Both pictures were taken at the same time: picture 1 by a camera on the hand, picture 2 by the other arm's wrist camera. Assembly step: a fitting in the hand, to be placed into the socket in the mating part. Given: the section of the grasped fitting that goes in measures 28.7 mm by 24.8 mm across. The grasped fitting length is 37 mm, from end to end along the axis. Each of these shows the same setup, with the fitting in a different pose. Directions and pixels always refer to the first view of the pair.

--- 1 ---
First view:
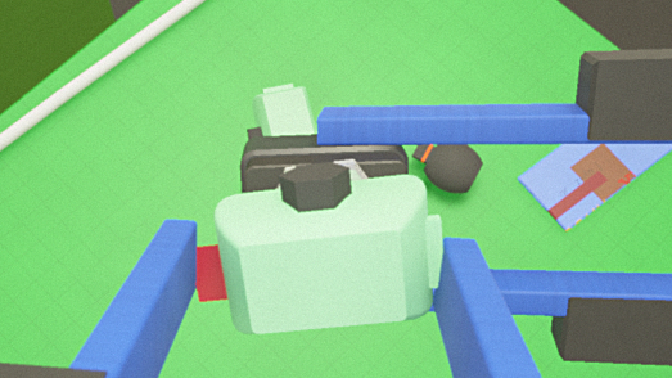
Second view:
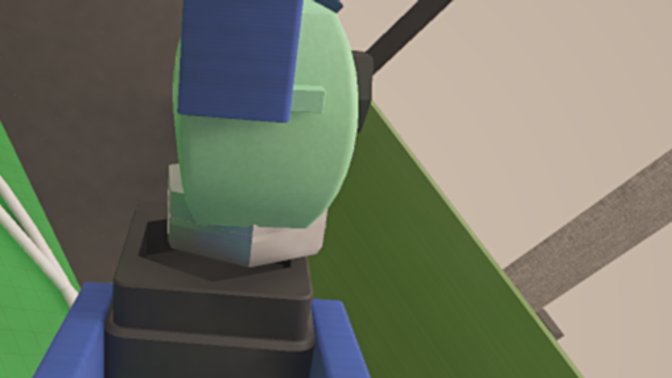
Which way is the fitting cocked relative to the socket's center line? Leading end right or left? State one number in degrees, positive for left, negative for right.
-3
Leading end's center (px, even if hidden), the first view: x=326, y=217
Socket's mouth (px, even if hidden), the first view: x=326, y=232

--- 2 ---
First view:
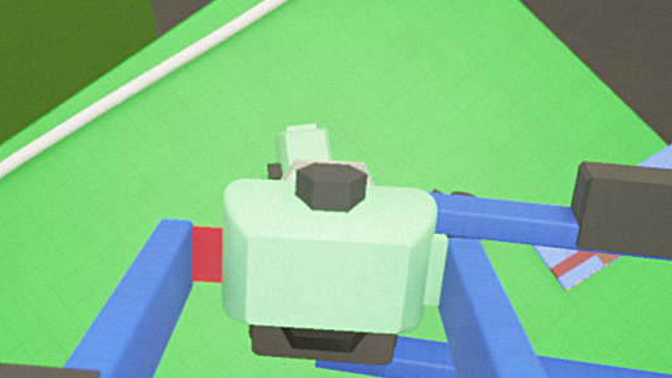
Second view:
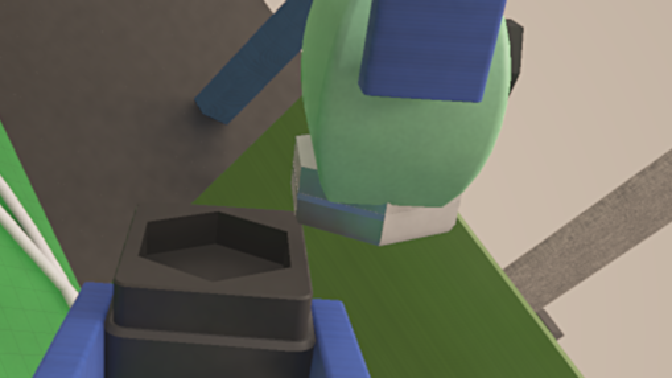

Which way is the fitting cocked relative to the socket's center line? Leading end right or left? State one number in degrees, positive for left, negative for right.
1

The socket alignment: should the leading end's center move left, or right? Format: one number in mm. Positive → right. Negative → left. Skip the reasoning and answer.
1
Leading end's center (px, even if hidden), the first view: x=324, y=214
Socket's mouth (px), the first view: x=325, y=304
